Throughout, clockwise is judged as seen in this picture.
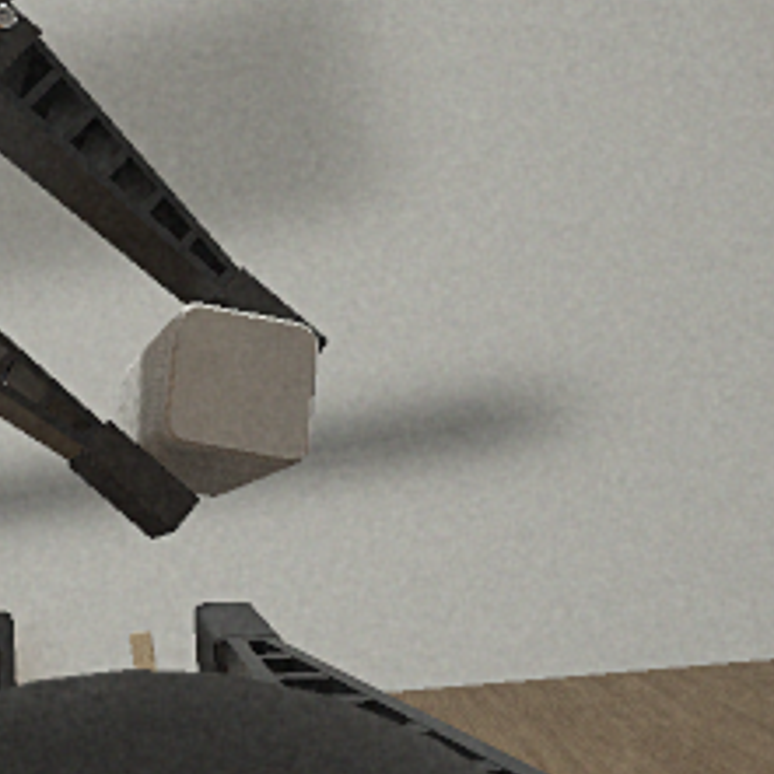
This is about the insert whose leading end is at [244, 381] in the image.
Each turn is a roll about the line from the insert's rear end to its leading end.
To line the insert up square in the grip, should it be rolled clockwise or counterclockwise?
Clockwise
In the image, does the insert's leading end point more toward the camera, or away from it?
Toward
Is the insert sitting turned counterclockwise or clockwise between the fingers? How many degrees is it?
Counterclockwise, 31.7°
